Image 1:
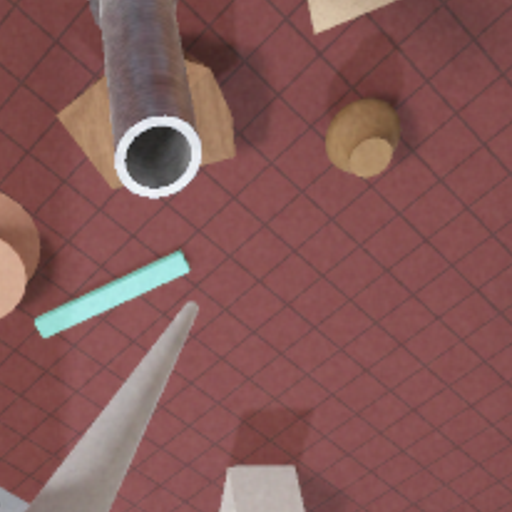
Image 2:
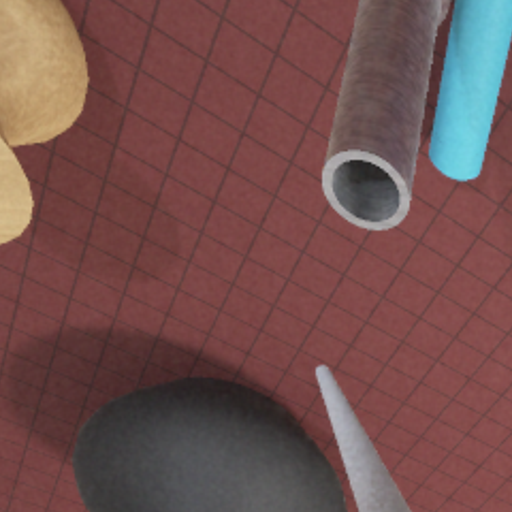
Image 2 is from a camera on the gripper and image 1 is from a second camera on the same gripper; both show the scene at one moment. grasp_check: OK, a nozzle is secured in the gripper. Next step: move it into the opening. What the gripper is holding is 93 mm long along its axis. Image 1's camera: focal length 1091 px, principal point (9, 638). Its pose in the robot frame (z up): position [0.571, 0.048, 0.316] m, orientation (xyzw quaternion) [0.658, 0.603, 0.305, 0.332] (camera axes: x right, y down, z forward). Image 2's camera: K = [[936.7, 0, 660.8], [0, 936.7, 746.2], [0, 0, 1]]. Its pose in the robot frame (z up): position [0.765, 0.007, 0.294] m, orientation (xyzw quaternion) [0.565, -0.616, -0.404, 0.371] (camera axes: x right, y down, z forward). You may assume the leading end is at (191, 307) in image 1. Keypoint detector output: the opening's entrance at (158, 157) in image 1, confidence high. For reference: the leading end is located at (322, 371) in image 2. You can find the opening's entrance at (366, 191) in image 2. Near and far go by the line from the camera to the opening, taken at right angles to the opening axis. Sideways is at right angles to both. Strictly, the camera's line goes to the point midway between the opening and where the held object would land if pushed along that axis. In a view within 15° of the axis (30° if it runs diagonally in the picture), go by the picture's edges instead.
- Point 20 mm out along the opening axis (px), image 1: (169, 231)
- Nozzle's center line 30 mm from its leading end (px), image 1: (108, 446)
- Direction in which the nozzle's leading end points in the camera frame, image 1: [0.43, -0.73, 0.53]
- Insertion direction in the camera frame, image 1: [0.00, -0.80, 0.59]
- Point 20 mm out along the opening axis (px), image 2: (349, 281)
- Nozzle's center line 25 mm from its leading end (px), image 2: (377, 496)
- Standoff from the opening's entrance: 38.1 mm
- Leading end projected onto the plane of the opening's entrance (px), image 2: (356, 191)
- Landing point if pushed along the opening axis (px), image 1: (168, 157)

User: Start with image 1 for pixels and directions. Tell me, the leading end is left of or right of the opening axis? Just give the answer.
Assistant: Right

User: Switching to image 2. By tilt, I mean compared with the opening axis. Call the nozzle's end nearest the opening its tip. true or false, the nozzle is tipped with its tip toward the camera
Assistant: false

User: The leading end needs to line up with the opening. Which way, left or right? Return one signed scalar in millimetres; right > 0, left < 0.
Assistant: +1.4

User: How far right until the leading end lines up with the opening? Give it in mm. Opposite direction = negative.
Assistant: +1.4
